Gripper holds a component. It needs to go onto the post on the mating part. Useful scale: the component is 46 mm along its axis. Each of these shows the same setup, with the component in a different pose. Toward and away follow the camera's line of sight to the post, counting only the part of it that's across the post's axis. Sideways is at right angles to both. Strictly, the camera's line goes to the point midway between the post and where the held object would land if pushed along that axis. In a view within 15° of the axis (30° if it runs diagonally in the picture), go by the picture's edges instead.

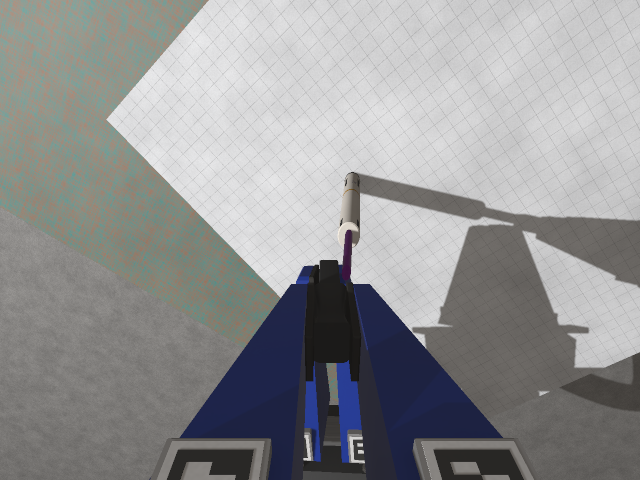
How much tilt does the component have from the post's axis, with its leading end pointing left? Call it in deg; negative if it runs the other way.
6
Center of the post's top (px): (346, 272)
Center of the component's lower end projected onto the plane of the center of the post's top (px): (328, 270)
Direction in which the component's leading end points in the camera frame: [0.00, -0.42, 0.91]

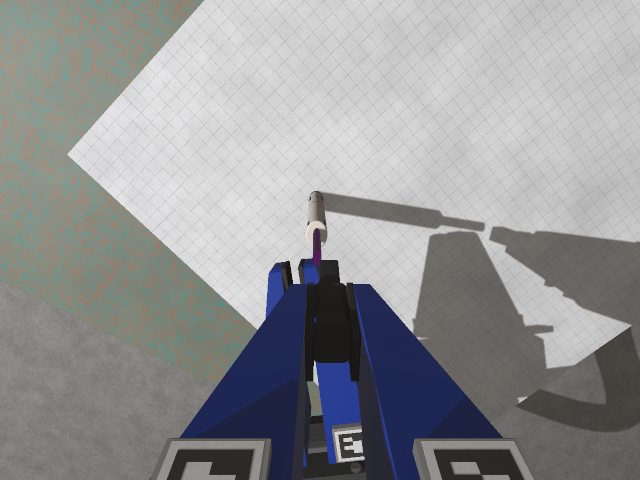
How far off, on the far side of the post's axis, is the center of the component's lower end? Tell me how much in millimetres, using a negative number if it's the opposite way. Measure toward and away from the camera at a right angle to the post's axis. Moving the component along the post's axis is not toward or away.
4.3
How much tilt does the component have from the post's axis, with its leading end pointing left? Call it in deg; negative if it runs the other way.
-1
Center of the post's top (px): (317, 258)
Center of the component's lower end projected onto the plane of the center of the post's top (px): (328, 266)
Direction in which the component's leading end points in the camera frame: [0.00, -0.42, 0.91]

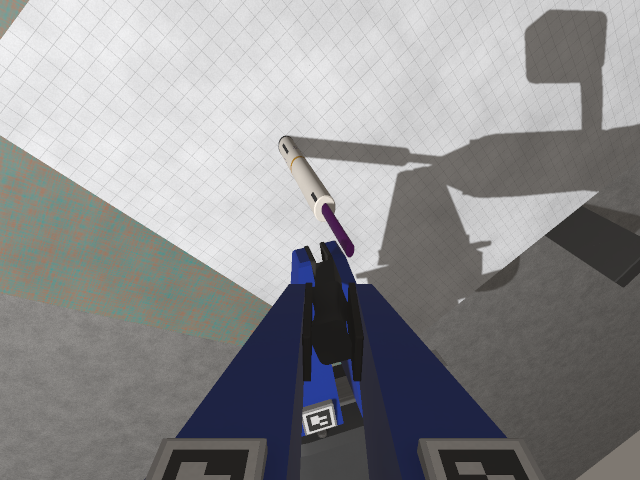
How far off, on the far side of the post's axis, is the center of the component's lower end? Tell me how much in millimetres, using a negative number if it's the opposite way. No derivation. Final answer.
1.5
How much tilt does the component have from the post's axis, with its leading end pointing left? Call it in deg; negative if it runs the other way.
-11
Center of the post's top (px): (350, 250)
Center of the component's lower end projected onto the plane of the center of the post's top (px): (326, 266)
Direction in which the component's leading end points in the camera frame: [0.00, -0.42, 0.91]

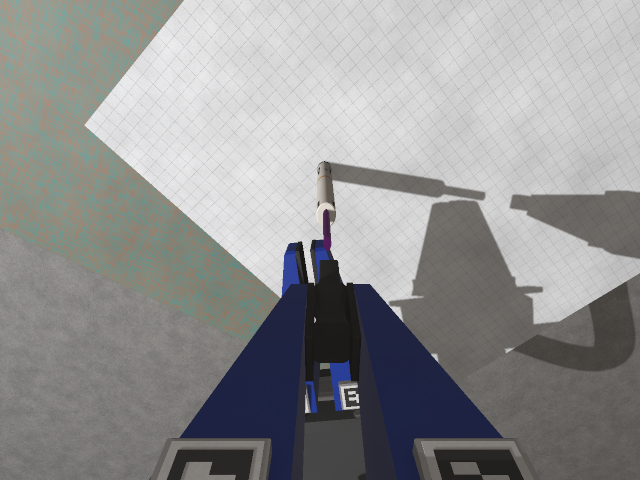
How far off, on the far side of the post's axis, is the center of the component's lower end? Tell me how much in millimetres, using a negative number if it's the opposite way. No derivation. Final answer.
0.0
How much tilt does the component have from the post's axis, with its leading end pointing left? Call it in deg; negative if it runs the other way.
0
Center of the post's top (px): (327, 243)
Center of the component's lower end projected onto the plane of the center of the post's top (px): (327, 243)
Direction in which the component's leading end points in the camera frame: [0.00, -0.42, 0.91]

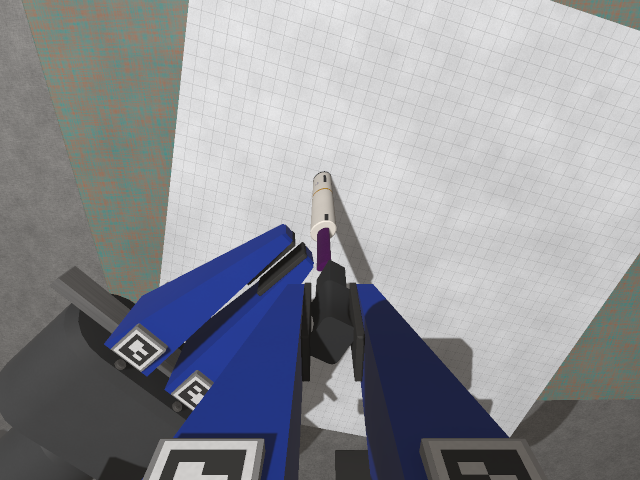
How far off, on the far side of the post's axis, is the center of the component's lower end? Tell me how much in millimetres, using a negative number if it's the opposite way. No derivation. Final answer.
-1.9
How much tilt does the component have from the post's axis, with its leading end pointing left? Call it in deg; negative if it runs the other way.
-1
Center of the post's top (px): (324, 266)
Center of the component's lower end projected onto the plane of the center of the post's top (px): (330, 262)
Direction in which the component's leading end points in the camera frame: [0.03, -0.38, 0.92]

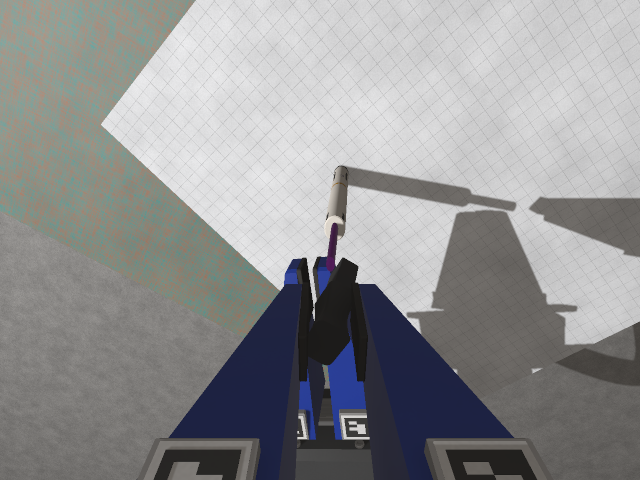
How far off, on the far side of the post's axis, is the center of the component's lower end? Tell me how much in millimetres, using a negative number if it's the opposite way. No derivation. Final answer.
-3.9
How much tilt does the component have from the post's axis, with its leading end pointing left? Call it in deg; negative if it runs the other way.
-6
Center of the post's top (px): (330, 264)
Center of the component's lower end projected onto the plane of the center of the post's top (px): (344, 258)
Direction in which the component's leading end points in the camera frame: [0.20, -0.43, 0.88]

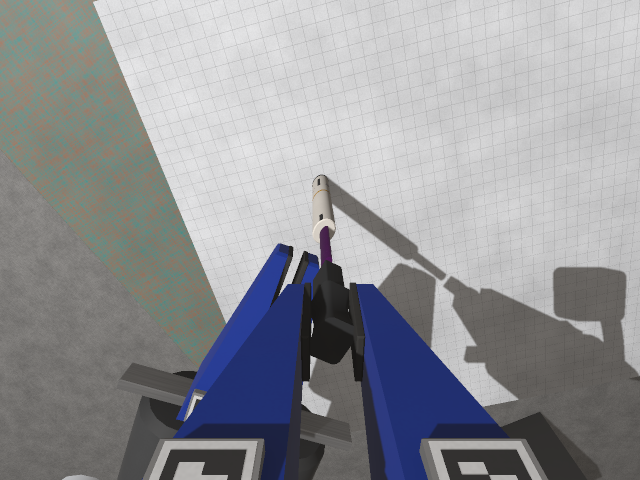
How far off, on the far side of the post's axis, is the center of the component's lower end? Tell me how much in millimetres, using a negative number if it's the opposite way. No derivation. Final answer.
0.2
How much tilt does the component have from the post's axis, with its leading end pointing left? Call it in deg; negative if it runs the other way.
0
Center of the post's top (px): (326, 263)
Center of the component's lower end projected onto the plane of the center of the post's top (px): (326, 264)
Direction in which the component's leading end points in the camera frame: [-0.02, -0.39, 0.92]

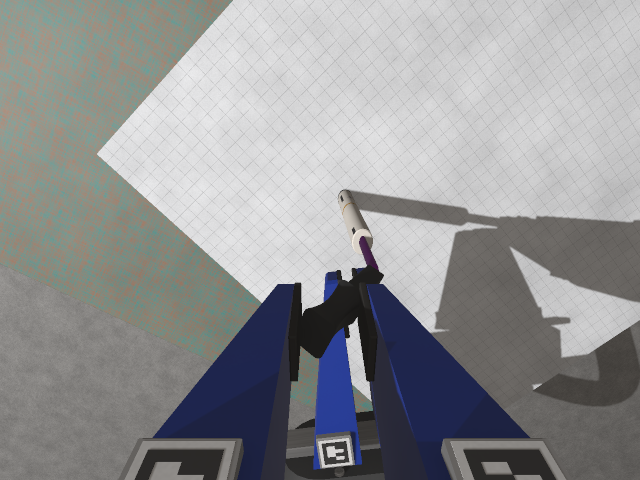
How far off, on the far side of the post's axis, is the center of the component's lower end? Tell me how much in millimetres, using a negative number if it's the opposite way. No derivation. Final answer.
-3.6
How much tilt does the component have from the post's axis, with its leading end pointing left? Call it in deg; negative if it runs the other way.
-31
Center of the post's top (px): (374, 271)
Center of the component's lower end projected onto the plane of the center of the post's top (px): (366, 266)
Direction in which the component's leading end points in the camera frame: [0.52, -0.30, 0.80]
